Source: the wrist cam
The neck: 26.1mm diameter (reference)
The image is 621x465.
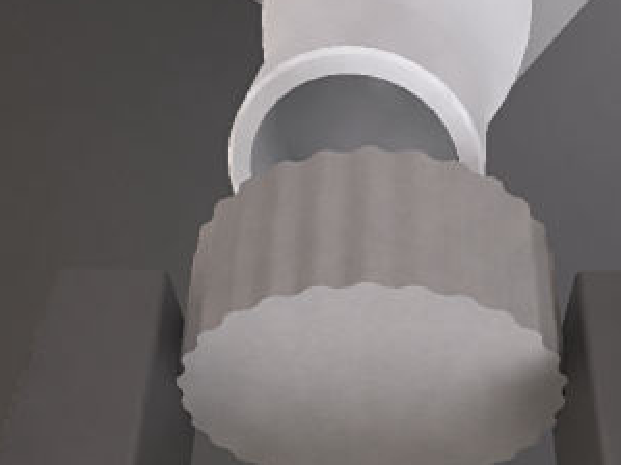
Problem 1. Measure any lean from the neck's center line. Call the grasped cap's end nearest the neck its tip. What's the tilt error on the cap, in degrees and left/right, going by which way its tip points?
8.6° left

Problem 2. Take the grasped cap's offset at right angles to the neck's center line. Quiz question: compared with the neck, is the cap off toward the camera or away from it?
Away from it

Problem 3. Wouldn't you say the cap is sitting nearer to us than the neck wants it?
No

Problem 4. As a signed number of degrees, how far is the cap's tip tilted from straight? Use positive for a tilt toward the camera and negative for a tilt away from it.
+16.9°

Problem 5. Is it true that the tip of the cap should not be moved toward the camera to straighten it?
Yes

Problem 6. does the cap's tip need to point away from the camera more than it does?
yes

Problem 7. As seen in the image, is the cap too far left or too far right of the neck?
Too far right
